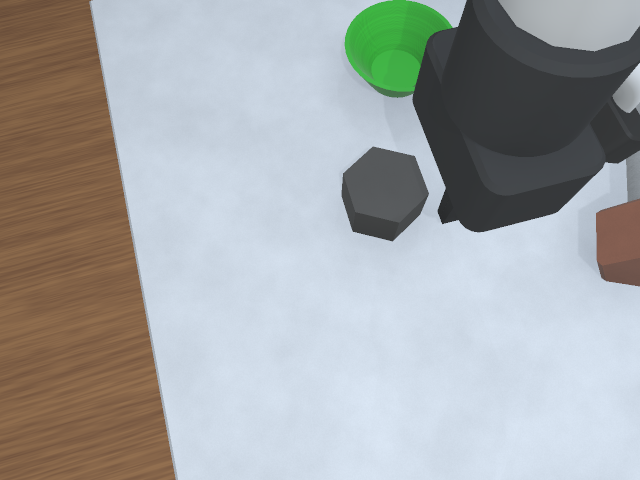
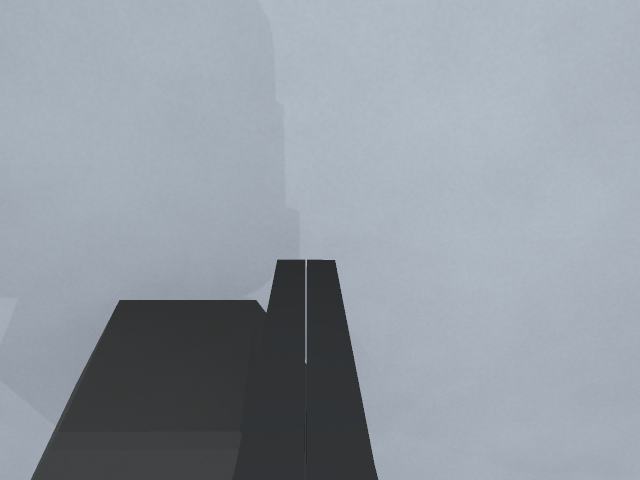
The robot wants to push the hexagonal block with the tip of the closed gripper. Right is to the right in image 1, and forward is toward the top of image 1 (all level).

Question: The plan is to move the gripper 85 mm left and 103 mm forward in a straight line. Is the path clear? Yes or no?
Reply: No
